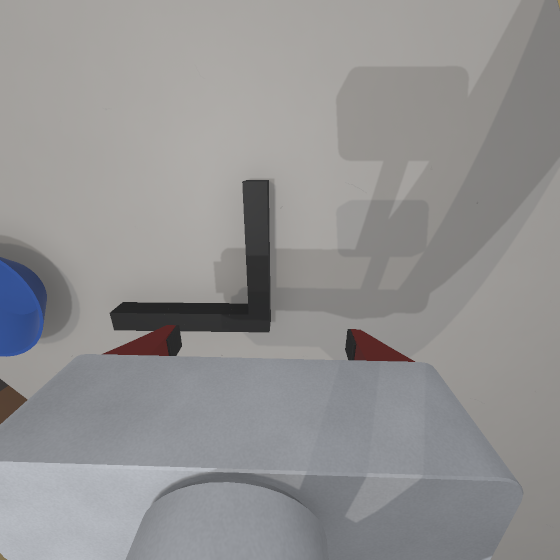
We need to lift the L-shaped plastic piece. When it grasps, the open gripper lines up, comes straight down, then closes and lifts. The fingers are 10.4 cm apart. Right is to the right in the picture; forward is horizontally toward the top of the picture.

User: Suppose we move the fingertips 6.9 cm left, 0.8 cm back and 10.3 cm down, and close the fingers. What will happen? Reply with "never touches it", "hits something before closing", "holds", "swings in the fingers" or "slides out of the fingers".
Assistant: hits something before closing

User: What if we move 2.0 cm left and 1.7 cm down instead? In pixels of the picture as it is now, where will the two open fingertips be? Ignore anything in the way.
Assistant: (161, 321) and (312, 324)

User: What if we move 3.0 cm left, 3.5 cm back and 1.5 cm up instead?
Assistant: (131, 395) and (296, 399)

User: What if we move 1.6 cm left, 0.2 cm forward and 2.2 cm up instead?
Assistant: (138, 354) and (325, 359)

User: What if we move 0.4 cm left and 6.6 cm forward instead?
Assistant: (157, 232) and (349, 235)

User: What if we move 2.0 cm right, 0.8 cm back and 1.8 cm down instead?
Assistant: (219, 330) and (369, 334)

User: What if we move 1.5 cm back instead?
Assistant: (184, 355) and (343, 359)

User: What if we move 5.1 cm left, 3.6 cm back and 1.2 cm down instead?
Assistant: (123, 366) and (266, 370)
